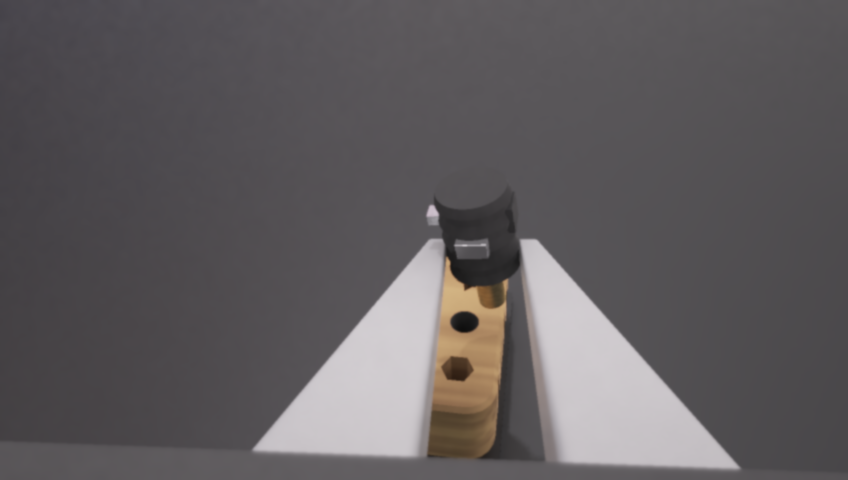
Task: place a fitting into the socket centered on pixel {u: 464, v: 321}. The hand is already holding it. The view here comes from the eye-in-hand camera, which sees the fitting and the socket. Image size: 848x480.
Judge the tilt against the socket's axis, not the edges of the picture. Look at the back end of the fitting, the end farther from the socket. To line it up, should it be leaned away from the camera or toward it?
Toward it
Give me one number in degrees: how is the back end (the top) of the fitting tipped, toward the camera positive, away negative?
-2°
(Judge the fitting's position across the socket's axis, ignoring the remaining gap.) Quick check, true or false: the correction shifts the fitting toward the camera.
False
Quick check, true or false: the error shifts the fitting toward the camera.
True
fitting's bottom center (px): (492, 299)
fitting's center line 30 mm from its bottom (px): (475, 210)
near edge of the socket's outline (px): (464, 332)
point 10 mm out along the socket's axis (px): (464, 297)
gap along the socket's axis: 11.8 mm
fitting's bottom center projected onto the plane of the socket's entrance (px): (491, 328)
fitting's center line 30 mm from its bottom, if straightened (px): (495, 212)
